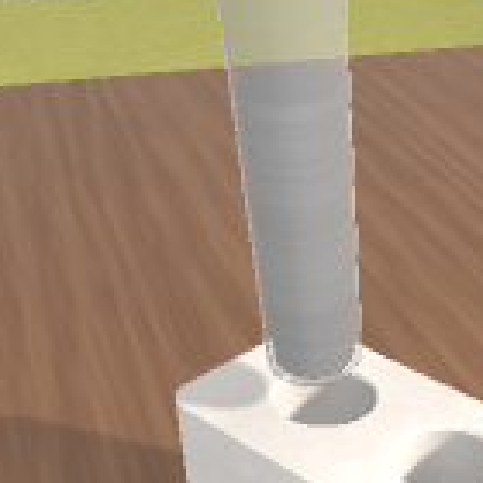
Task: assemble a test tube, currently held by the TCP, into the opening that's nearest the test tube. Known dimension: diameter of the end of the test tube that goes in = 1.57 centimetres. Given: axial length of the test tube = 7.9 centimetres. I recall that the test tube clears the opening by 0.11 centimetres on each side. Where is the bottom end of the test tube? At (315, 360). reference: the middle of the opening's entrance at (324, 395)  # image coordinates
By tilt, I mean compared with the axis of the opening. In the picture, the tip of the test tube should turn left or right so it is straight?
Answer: left
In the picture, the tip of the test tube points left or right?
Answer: right
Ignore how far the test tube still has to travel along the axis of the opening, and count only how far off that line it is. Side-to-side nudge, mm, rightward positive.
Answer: 1 mm
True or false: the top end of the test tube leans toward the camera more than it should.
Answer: True
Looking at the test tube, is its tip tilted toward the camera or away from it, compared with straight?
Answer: away
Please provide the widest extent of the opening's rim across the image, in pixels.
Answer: 102 px
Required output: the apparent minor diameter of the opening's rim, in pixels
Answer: 56 px
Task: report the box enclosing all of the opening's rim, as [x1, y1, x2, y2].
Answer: [272, 368, 375, 424]
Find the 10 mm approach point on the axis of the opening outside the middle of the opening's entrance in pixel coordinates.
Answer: (323, 344)
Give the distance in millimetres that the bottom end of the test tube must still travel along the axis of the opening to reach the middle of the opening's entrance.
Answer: 8 mm
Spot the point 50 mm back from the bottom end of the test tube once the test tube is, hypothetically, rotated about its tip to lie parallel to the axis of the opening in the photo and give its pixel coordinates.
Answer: (308, 18)
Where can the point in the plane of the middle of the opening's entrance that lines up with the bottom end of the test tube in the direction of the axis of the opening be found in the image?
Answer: (315, 400)
